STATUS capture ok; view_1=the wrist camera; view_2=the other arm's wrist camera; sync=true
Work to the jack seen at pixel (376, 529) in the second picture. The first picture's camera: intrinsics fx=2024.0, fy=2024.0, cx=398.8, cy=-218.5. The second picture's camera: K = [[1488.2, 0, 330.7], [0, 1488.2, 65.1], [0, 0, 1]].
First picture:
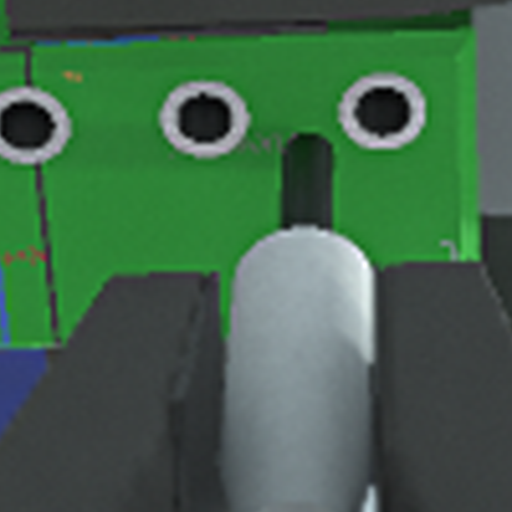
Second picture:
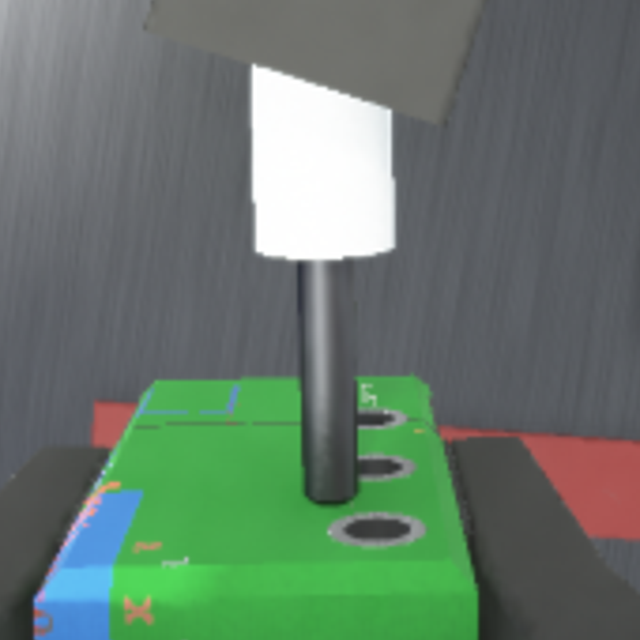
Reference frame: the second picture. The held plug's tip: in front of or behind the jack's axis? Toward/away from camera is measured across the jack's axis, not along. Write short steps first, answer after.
The second picture: tip at [331, 500], jack at [376, 529]
The first picture: tip at [308, 150], jack at [383, 111]
Let g be the gap along the axis, d the offset away from the second picture's camera, and s the offset to the right in the second picture
s ≈ -3.1 mm
In the second picture it looks 2.1 mm out along the axis: 0.94 g + 0.33 d + 0.01 s = 2.1
In the first picture it looks -5.9 mm across the axis (right is positive): -1.0 d = -5.9
Solving: g = 0.2 mm, d = 5.9 mm
Answer: Behind
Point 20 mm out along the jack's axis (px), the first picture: [388, 262]
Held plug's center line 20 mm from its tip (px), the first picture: [303, 305]
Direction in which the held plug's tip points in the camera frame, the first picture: [-0.02, -0.36, 0.93]
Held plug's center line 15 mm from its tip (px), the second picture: [326, 289]
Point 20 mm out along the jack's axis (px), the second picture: [370, 231]
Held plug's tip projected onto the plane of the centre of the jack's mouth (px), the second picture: [331, 502]
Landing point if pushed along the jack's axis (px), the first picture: [308, 149]

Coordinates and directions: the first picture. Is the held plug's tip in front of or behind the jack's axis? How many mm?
3.3 mm behind

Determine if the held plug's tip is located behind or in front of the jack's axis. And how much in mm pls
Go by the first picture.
3.3 mm behind
